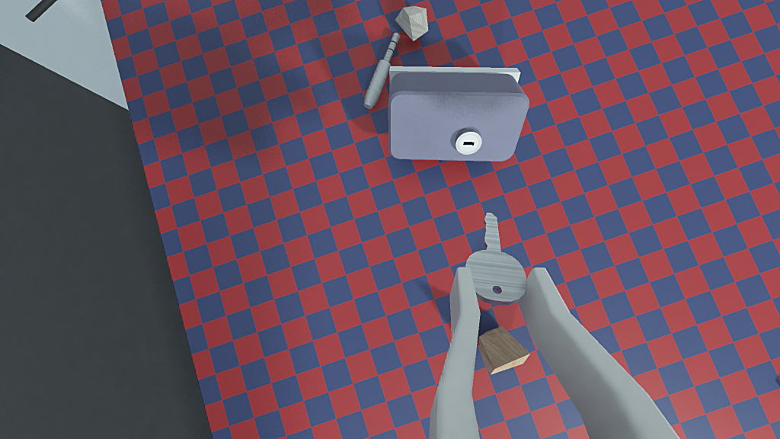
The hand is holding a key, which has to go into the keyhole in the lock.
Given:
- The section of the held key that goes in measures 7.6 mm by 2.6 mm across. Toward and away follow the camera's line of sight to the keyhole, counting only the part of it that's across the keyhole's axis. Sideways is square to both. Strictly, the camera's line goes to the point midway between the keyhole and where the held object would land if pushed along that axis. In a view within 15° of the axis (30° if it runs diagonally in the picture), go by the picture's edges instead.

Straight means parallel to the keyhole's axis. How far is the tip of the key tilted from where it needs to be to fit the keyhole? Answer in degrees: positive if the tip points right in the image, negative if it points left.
+7°
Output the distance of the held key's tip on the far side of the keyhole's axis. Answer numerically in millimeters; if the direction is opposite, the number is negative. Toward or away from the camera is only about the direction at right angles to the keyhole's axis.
-0.9
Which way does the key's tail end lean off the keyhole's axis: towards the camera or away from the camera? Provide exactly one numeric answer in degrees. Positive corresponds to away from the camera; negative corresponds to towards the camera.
1
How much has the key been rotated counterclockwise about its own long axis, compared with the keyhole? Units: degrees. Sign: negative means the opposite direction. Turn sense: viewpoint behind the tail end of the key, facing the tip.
-1
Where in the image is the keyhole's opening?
(468, 143)
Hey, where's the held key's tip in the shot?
(488, 214)
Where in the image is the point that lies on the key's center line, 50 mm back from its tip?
(496, 297)
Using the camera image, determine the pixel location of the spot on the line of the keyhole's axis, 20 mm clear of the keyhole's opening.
(472, 158)
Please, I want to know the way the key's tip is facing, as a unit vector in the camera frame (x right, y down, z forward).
[0.15, -0.73, 0.67]
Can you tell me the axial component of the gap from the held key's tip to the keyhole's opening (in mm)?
76.5 mm
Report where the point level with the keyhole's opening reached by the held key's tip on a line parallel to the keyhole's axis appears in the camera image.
(468, 142)
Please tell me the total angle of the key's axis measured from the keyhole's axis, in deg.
7°
